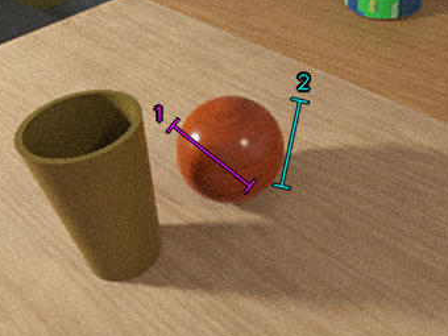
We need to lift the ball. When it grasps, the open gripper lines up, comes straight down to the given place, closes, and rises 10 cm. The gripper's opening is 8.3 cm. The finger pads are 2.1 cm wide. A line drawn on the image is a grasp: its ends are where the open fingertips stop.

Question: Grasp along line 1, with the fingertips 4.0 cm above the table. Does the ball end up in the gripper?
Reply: Yes.
